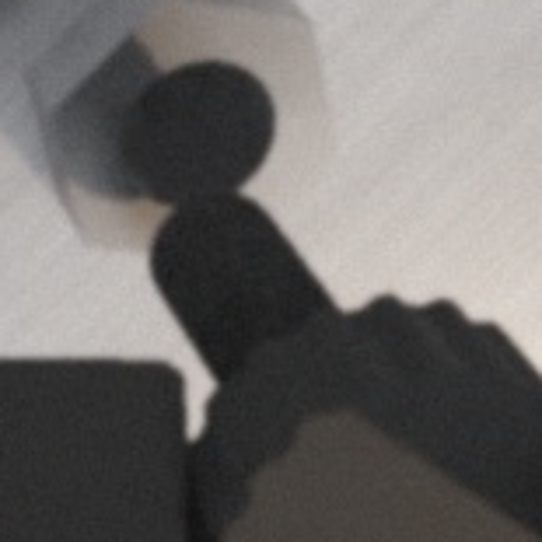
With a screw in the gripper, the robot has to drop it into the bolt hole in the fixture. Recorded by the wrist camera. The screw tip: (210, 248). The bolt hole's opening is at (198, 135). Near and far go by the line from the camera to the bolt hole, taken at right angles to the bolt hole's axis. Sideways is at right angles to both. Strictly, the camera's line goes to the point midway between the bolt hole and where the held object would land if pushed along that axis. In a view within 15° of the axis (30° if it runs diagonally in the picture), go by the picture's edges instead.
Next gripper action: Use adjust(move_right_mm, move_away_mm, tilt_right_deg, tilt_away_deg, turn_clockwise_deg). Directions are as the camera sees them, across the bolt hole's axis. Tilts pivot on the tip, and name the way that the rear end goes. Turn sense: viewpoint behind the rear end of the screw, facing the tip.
adjust(3.2, -4.6, 0, 0, 0)
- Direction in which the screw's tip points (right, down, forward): [-0.27, -0.42, 0.87]
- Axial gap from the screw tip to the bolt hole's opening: 3 mm
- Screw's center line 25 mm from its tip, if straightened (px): (390, 509)
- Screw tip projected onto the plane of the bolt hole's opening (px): (191, 221)
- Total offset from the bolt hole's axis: 6 mm
